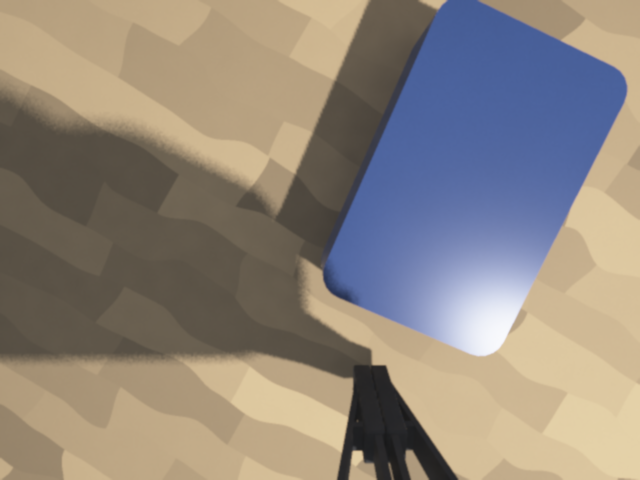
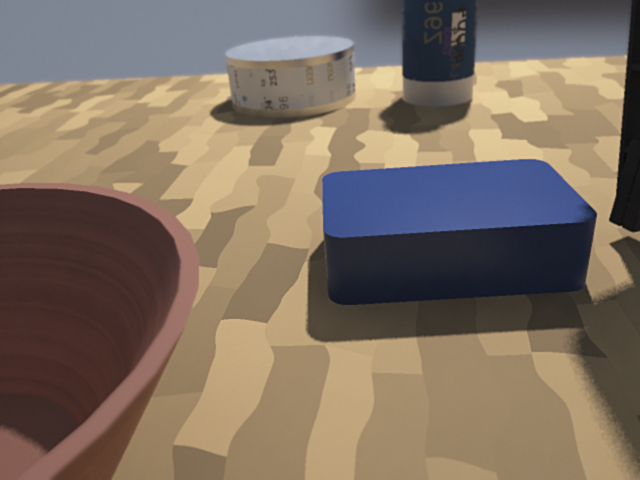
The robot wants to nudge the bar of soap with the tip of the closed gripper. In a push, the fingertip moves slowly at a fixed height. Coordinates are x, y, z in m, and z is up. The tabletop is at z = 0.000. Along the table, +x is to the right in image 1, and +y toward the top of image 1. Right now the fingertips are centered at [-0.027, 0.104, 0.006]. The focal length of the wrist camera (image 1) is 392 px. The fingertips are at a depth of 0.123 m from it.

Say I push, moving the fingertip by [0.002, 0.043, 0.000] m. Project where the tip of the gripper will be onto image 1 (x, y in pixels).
[377, 243]

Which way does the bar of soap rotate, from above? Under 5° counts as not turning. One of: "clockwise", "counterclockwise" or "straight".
clockwise

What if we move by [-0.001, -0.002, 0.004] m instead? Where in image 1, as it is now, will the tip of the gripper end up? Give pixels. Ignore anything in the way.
[366, 389]

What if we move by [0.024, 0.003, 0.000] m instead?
[445, 369]
